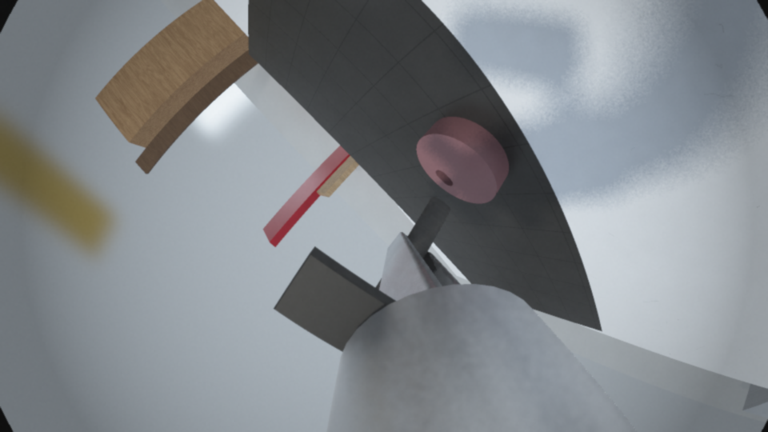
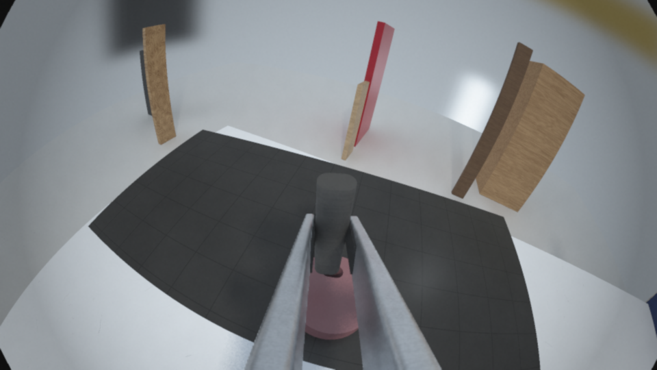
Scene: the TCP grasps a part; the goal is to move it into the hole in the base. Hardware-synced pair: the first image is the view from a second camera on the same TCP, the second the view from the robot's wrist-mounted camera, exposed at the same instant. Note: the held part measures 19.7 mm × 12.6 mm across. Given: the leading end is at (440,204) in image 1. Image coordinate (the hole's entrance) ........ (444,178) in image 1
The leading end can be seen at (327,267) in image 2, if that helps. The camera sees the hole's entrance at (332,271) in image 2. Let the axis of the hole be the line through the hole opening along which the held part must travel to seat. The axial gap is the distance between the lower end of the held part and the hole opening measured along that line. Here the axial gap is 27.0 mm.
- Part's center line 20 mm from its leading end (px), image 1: (429,223)
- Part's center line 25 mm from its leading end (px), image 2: (328,251)
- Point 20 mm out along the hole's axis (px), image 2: (336,260)
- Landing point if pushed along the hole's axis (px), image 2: (322,282)
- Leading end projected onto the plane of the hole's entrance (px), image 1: (457,181)
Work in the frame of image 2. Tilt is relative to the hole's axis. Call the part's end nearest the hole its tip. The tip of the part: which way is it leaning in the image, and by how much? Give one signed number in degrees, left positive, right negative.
-4°
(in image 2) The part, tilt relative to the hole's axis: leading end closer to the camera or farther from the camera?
Farther
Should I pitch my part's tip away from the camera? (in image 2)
No.
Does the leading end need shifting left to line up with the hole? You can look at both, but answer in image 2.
No
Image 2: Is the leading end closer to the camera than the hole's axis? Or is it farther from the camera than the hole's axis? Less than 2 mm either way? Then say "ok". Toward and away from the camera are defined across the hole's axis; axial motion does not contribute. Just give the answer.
Closer
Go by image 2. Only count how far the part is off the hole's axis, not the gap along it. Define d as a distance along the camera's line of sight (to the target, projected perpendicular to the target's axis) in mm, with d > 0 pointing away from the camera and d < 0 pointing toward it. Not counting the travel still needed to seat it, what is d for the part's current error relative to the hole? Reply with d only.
-14
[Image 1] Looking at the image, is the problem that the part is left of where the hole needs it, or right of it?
It's right of it.
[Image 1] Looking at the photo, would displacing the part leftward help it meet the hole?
Yes
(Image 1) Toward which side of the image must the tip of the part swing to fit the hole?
Right
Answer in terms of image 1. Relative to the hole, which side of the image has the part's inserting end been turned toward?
Left
